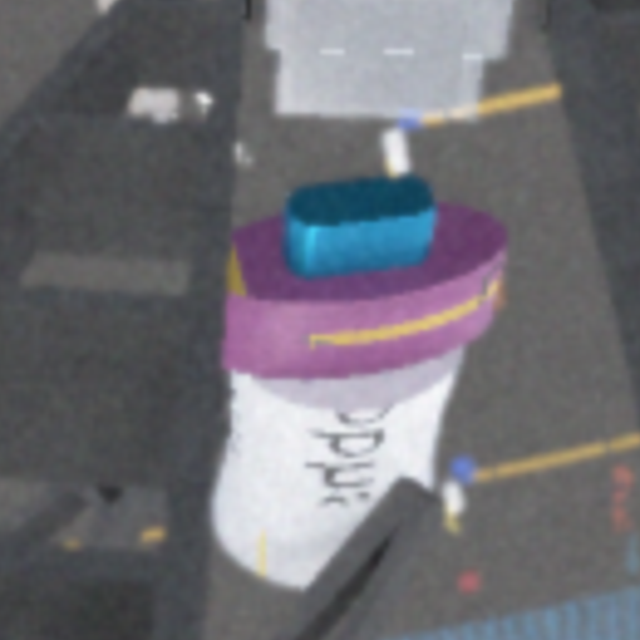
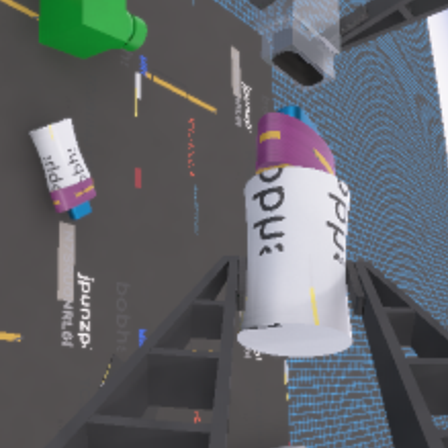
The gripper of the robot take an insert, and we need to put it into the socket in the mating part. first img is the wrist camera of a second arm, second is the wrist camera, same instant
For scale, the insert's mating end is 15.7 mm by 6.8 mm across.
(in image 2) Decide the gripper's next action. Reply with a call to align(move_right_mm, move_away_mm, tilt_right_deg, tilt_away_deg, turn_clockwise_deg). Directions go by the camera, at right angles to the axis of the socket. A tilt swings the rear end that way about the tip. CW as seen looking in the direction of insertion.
align(0.0, 0.0, 0, 0, -13)
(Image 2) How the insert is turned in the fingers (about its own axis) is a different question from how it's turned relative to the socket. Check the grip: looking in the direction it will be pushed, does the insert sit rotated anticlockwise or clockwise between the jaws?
It sits rotated anticlockwise between the jaws.
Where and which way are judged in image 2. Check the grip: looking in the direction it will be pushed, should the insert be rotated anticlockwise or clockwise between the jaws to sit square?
It should be rotated clockwise between the jaws.
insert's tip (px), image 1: (361, 199)
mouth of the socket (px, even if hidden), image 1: (375, 82)
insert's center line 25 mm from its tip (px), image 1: (342, 353)
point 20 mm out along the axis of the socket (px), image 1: (359, 224)
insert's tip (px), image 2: (298, 122)
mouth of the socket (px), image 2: (298, 69)
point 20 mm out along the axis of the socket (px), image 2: (298, 134)
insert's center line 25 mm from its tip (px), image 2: (297, 212)
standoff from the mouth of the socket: 16.4 mm
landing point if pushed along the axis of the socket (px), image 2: (298, 69)
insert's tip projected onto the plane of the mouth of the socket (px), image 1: (375, 81)
